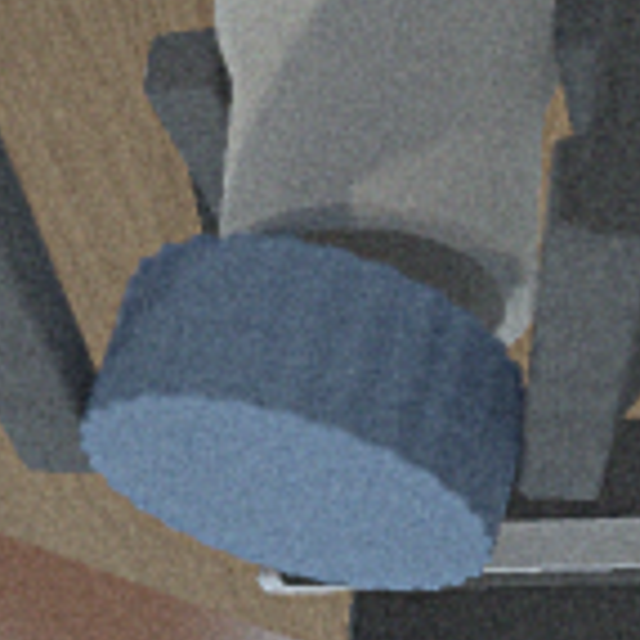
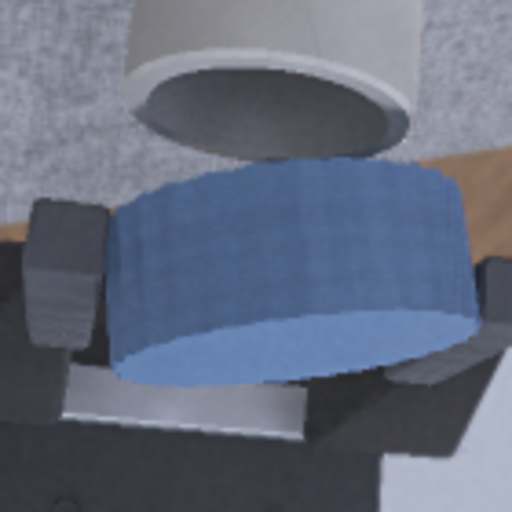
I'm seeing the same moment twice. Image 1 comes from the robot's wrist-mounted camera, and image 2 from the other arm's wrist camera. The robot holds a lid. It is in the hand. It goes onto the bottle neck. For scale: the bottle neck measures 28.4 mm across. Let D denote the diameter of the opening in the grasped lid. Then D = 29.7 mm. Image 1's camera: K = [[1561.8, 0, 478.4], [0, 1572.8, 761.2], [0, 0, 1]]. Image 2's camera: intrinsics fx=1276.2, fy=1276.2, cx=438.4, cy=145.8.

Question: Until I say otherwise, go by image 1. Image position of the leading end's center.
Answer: (330, 357)
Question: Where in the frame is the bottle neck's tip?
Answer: (376, 302)
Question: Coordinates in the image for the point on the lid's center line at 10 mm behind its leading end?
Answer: (299, 464)
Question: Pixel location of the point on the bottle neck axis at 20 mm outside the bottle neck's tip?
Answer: (362, 513)
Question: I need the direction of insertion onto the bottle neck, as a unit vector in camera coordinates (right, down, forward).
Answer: [0.04, -0.97, 0.24]
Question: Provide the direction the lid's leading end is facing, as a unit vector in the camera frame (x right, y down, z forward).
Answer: [0.23, -0.94, 0.24]
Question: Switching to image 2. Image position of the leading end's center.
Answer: (285, 215)
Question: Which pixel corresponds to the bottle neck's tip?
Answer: (269, 117)
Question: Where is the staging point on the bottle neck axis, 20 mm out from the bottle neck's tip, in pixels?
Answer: (248, 320)
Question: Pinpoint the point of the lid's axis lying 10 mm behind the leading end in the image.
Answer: (296, 315)
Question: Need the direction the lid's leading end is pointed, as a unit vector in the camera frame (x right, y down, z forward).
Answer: [-0.14, -0.94, 0.31]
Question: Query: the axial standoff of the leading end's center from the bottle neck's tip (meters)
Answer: 0.0081 m
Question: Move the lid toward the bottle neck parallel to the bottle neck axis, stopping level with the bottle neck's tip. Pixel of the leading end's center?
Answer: (292, 138)
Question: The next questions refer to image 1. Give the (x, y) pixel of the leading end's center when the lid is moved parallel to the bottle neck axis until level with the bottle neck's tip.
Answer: (336, 271)
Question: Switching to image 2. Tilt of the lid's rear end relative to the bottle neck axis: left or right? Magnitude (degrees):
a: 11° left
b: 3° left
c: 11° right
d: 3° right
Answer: c
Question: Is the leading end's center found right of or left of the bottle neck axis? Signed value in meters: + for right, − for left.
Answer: 0.0025
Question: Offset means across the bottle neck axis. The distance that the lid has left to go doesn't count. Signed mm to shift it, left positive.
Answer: 2.5 mm
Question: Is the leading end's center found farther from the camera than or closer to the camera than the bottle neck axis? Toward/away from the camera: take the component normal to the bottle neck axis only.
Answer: Farther
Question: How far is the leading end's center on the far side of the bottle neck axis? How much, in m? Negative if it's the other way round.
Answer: 0.0052
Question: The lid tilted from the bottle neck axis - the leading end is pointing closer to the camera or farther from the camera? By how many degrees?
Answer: Closer, 1°
